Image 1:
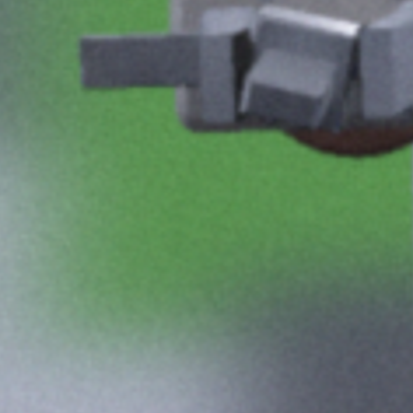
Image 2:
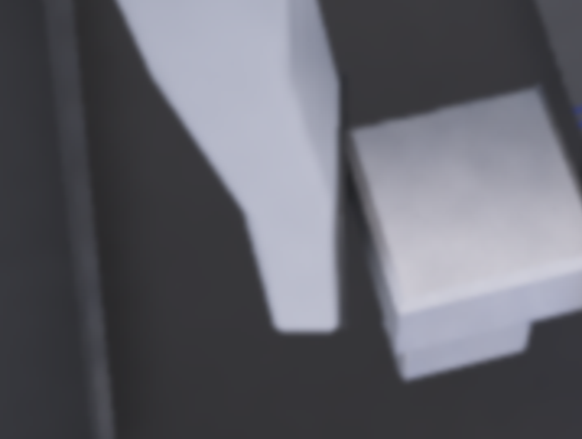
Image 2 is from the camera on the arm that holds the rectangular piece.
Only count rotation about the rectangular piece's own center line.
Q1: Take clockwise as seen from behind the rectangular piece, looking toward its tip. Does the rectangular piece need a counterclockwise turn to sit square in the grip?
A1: no
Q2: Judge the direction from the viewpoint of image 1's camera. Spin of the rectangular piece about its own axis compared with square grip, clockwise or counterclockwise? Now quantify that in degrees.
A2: clockwise, 15.3 degrees
